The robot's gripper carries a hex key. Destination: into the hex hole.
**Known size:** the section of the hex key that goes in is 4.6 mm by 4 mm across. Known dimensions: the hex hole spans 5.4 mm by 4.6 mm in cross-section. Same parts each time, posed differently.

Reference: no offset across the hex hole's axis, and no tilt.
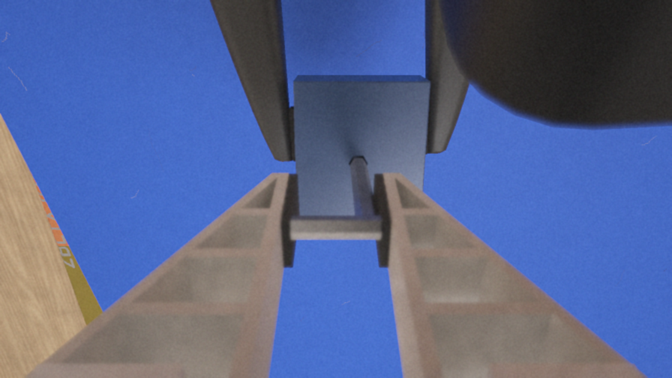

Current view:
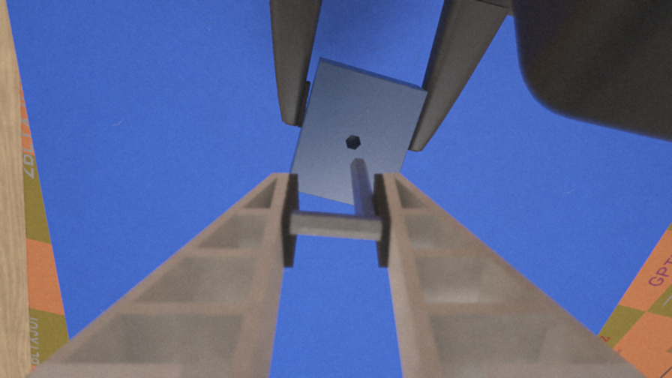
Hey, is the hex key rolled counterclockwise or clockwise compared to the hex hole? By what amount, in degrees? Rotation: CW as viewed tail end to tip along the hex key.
Counterclockwise, 11 degrees
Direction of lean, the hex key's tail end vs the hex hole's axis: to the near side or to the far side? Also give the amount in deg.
Near side, 2 degrees
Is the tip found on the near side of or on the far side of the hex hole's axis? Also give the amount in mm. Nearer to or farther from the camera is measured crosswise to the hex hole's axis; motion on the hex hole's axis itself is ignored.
Near side, 1.3 mm
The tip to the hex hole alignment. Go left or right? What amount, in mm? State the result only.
Right, 0.7 mm
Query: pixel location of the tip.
(358,165)
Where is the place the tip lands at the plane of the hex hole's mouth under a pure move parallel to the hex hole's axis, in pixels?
(350,139)

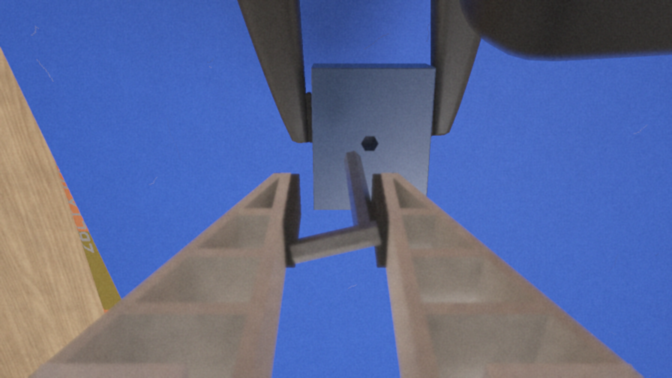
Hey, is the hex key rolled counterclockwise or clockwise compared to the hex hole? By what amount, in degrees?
Counterclockwise, 14 degrees
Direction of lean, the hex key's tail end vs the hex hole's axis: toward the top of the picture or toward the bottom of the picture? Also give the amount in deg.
Down, 5 degrees
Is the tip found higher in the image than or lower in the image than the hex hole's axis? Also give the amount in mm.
Lower, 0.2 mm
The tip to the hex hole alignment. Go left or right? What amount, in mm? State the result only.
Right, 5.7 mm
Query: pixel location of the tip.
(352,158)
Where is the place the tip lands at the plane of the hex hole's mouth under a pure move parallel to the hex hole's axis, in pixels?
(350,144)

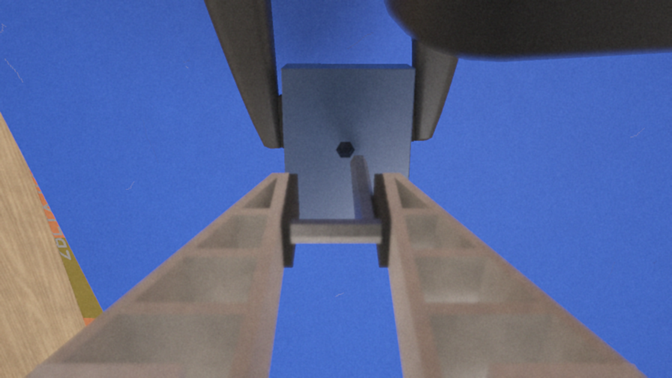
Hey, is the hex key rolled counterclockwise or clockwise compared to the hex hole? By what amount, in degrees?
0 degrees
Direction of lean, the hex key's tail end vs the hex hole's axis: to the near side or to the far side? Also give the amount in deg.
Far side, 2 degrees
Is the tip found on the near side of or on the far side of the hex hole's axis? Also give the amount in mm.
Far side, 2.4 mm
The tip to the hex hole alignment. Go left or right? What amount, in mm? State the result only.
Left, 3.2 mm
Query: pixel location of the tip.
(358,161)
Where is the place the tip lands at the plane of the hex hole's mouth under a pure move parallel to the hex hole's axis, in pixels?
(357,156)

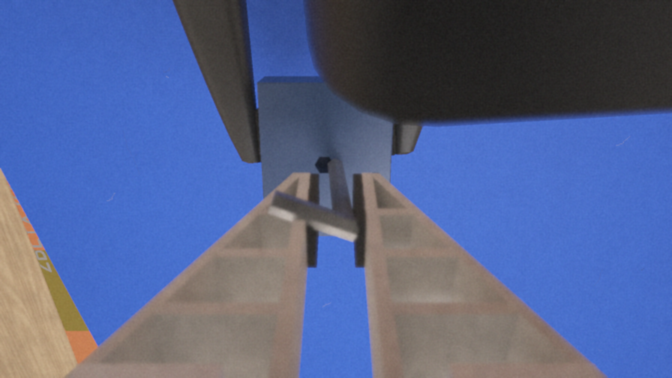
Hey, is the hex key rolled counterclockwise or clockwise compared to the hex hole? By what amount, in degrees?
Clockwise, 21 degrees
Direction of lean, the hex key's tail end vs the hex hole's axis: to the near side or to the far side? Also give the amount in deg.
0 degrees
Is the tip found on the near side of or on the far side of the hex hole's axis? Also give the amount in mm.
Far side, 0.1 mm
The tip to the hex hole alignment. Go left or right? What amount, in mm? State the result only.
Left, 3.0 mm
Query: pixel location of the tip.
(335,166)
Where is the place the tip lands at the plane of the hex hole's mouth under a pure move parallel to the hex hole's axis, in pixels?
(335,165)
